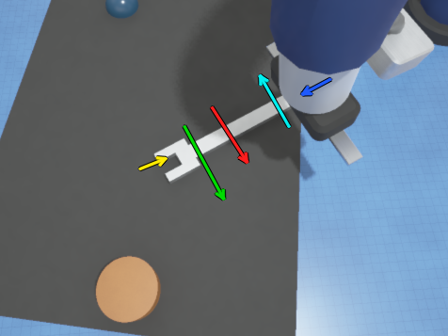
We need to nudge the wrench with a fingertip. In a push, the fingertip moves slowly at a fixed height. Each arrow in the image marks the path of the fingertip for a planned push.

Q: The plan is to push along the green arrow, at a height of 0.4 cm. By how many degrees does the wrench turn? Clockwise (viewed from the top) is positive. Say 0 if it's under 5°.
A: -38
